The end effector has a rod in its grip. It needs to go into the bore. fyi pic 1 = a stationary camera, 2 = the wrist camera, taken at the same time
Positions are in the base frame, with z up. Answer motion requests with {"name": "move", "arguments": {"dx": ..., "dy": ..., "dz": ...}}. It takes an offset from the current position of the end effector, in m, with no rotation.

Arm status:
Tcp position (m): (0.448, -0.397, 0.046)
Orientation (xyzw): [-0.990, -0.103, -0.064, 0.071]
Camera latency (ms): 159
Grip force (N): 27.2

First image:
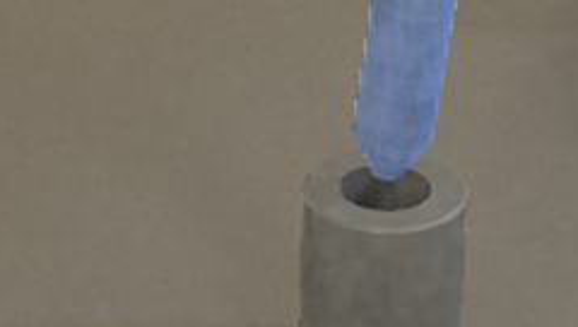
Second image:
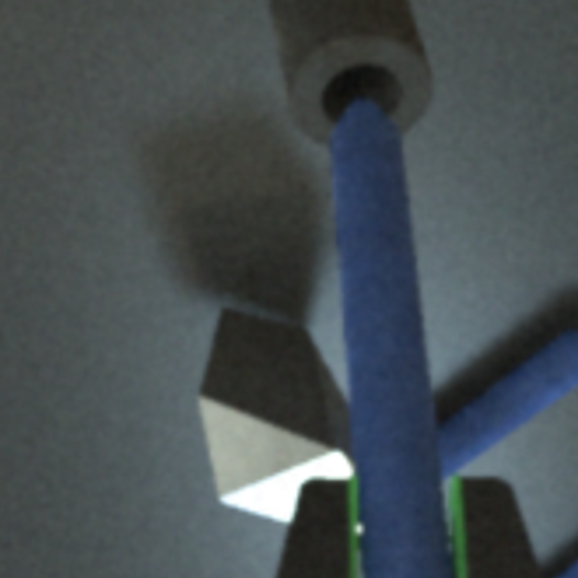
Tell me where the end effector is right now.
(0.448, -0.397, 0.046)
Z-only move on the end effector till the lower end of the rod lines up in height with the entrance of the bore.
{"name": "move", "arguments": {"dx": 0.000, "dy": 0.000, "dz": -0.002}}
